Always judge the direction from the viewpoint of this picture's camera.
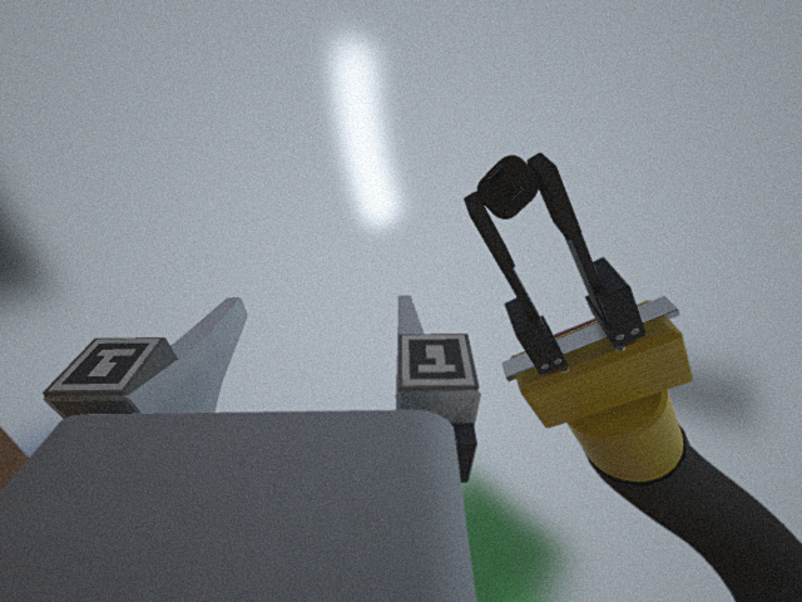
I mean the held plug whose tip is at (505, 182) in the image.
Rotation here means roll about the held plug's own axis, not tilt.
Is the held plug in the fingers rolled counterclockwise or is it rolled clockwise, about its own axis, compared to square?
Counterclockwise
